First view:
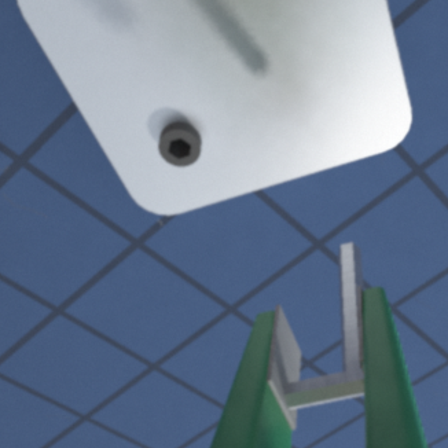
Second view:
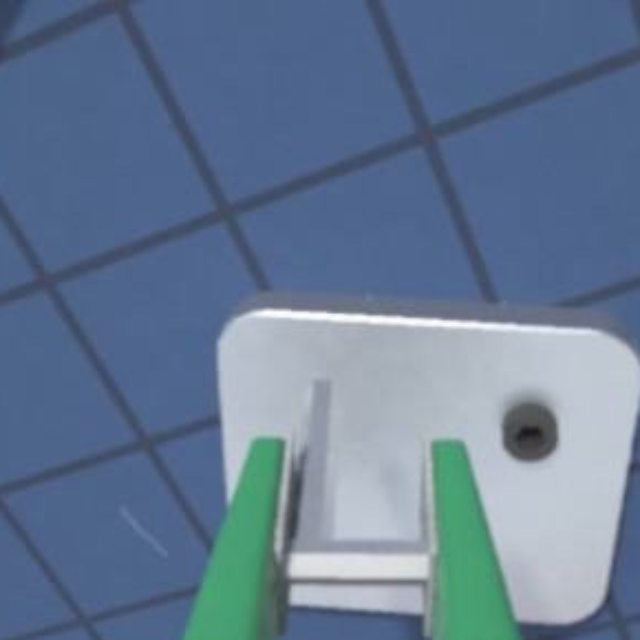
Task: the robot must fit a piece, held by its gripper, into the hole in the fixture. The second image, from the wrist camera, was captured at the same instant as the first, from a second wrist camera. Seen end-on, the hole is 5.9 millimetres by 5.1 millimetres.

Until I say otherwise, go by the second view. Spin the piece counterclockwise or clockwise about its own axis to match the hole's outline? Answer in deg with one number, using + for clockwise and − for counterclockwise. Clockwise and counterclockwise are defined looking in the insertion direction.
0
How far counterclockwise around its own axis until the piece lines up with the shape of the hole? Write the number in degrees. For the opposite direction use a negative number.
0
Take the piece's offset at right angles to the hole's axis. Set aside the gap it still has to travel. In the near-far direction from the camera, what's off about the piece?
It's too near the camera.
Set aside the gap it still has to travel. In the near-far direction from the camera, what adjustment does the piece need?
Move it farther from the camera.
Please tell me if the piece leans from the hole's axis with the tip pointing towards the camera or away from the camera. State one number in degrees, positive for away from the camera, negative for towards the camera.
0
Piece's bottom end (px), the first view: (349, 250)
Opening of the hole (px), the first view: (179, 148)
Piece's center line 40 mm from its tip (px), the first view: (357, 387)
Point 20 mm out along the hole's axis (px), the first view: (173, 194)
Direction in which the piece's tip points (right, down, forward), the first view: [-0.03, -0.68, 0.73]
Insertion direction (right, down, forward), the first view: [-0.12, -0.66, 0.74]
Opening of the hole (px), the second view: (530, 438)
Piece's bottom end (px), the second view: (323, 392)
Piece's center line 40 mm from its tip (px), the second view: (308, 568)
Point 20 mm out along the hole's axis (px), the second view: (534, 505)
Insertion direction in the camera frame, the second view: [0.08, -0.53, 0.84]
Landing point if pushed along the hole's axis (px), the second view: (345, 310)
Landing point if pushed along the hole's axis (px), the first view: (336, 186)
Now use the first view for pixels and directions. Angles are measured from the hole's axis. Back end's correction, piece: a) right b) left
a
